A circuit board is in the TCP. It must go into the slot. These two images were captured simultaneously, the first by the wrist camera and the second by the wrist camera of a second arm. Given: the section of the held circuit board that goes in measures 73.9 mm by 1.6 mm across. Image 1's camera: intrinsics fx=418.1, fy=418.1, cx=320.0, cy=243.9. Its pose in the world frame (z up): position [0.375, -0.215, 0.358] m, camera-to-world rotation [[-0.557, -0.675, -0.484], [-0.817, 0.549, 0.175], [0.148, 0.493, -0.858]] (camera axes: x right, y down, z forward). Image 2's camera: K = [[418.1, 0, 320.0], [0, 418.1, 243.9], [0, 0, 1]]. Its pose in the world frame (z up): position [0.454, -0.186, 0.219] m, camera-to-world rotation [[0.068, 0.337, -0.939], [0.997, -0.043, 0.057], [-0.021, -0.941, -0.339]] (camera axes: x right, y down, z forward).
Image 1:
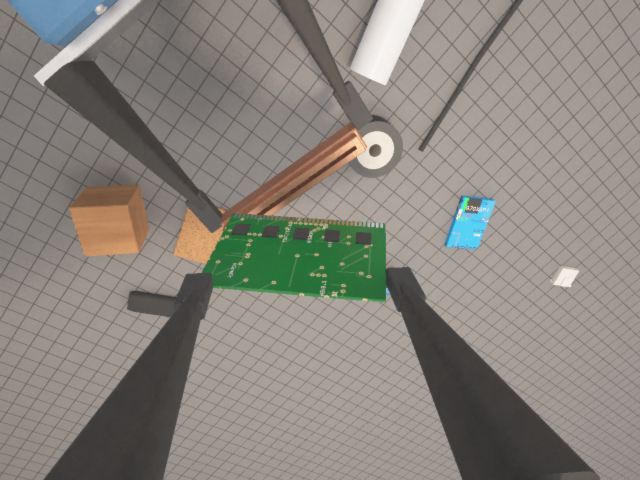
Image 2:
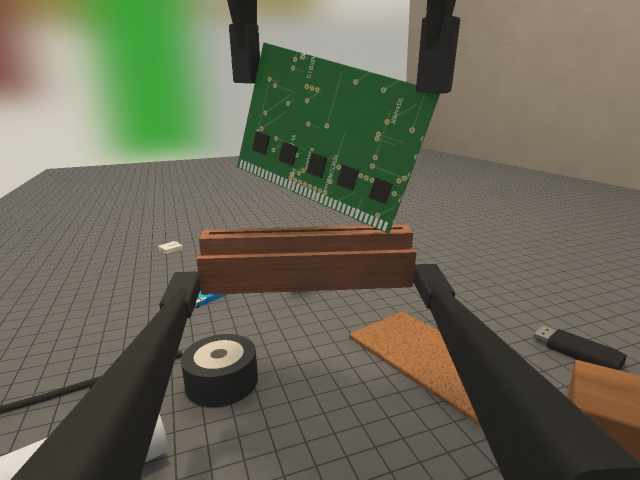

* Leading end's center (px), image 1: (308, 219)
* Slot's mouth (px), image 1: (292, 191)
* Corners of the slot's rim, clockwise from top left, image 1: (232, 230), (353, 146), (355, 150), (235, 234)
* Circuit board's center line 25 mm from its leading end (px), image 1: (299, 251)
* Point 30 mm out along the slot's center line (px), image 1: (294, 215)
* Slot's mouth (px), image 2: (307, 230)
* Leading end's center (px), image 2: (307, 197)
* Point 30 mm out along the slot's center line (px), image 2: (306, 152)
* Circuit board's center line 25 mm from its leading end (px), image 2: (324, 136)
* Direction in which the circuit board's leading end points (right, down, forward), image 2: [-0.27, 0.90, 0.35]
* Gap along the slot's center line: 9.0 mm
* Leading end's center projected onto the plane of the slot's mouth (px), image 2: (307, 218)
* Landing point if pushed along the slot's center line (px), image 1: (306, 212)
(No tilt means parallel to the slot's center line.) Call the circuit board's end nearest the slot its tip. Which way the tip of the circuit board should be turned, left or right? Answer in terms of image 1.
It should be turned to the left.
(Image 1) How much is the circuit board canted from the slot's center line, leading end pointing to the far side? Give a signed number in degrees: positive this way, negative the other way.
-9.9
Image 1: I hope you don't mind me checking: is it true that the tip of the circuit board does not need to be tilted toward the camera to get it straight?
Yes
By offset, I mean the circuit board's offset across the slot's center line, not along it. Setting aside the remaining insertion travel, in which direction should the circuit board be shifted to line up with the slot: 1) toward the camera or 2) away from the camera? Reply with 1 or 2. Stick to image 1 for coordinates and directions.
1
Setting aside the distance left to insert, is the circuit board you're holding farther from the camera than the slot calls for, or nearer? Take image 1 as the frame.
Farther
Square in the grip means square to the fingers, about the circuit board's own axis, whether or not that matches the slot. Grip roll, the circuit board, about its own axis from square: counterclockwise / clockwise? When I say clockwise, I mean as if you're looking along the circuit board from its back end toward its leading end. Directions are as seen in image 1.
Counterclockwise
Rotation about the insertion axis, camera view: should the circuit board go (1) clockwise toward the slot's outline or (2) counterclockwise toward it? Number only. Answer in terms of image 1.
2
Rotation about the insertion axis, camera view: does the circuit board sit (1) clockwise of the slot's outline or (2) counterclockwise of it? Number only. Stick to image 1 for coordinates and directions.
1
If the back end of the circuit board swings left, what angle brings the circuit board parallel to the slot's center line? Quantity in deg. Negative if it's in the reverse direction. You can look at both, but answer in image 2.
16.0
